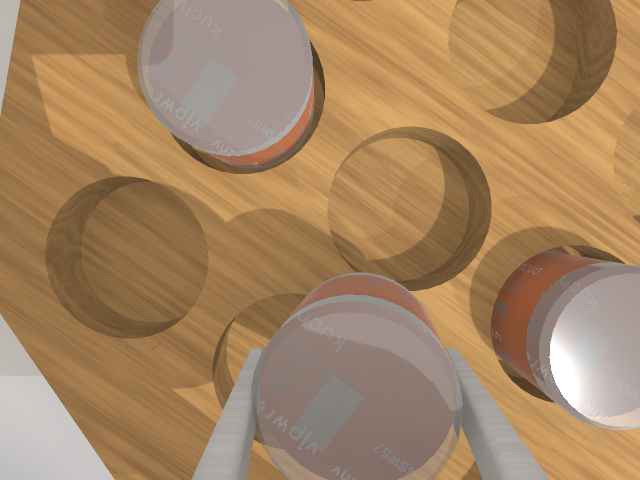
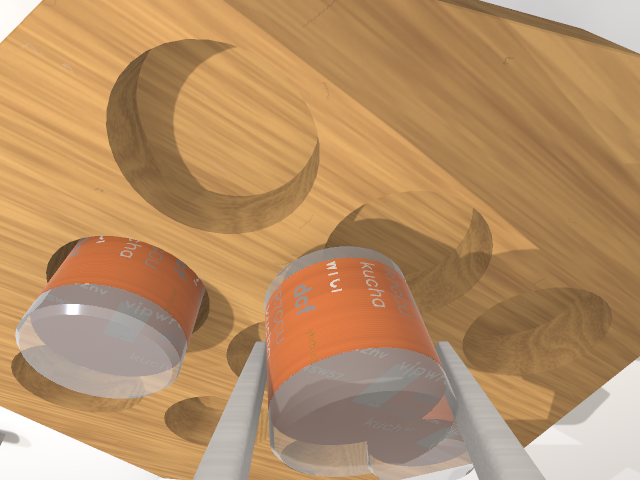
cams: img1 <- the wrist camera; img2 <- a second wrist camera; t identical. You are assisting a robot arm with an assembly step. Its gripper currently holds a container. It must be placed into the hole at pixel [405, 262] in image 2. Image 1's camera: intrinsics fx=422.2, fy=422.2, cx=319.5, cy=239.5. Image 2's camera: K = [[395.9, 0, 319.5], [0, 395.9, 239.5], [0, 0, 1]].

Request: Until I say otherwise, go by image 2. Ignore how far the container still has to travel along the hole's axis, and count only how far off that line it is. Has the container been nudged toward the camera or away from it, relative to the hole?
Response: Away from it
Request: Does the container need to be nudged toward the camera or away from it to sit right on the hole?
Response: Toward it
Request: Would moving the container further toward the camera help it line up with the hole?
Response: Yes
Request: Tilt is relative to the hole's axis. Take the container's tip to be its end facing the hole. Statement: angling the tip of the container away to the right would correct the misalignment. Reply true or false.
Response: true
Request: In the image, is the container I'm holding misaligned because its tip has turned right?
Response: No
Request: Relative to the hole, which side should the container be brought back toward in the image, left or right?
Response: Right
